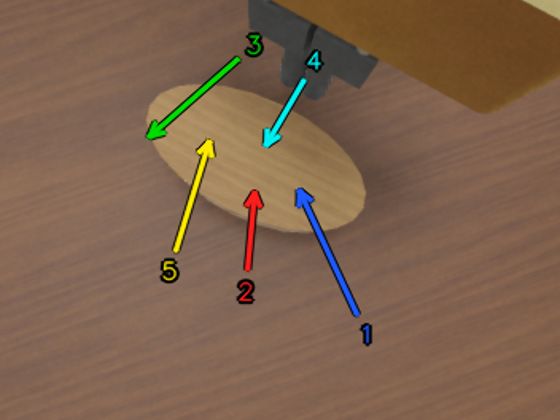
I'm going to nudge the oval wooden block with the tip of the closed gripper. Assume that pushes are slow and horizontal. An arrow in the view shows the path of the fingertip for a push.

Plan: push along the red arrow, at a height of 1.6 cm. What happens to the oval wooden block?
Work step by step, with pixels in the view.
The push goes from (247, 269) to (254, 192).
In the view, it goes mostly up.
The center of mass is at (254, 162).
The push's line passes through the center of mass.
Pushing up, through the center of mass, slides it with almost no turn.
Answer: It slides along with almost no turn.
